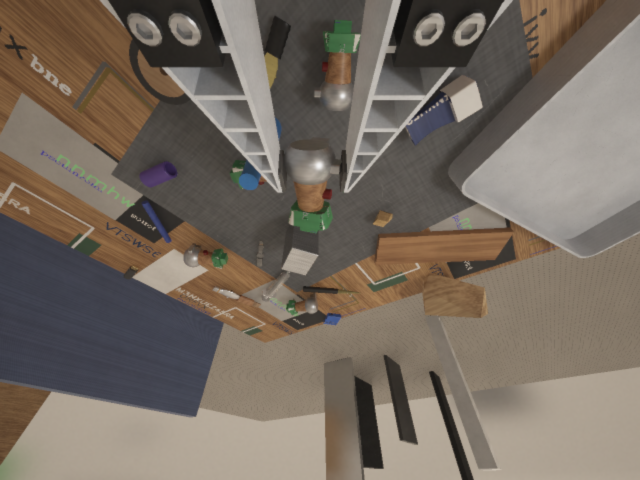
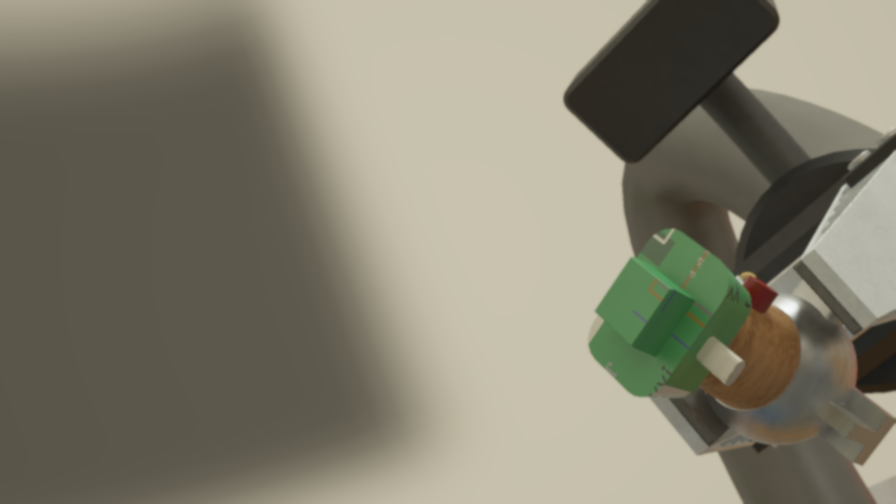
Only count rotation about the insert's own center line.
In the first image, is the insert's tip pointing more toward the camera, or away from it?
Away
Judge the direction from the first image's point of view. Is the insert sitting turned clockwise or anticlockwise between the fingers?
Clockwise
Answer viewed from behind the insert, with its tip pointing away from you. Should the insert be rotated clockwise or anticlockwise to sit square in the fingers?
Anticlockwise
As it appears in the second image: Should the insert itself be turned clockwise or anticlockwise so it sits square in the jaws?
Clockwise
